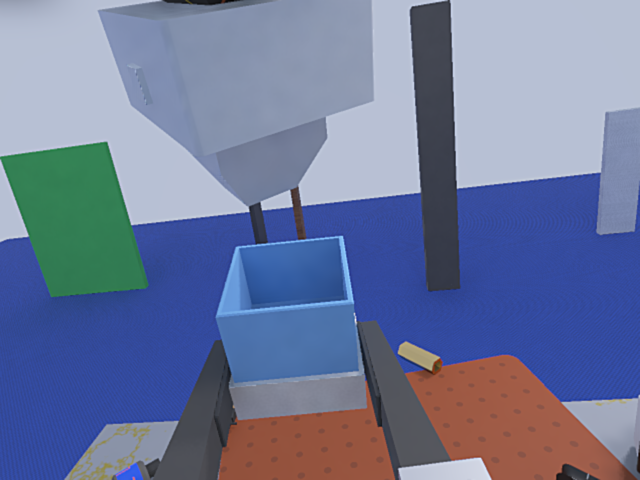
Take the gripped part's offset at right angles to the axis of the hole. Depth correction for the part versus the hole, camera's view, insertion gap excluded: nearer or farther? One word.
nearer

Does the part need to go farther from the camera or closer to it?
Closer to the camera, by 7.6 mm.

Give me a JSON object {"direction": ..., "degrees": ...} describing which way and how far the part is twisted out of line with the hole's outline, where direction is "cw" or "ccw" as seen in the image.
{"direction": "ccw", "degrees": 32}

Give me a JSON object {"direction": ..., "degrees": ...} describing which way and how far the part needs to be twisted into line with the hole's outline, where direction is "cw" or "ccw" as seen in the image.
{"direction": "cw", "degrees": 32}

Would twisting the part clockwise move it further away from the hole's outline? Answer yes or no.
No

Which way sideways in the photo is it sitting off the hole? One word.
left

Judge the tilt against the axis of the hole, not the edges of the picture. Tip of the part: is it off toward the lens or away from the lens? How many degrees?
Away from the lens, 5°

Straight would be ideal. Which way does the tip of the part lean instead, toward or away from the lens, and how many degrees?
Away from the lens, 5°
